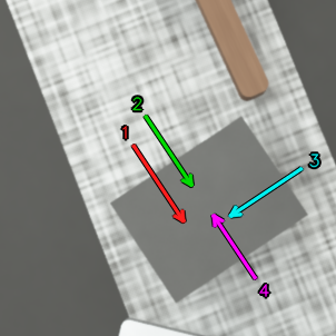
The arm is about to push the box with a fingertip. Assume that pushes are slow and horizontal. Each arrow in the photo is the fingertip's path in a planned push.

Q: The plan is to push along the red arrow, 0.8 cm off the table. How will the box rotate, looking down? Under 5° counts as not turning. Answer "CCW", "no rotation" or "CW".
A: CCW
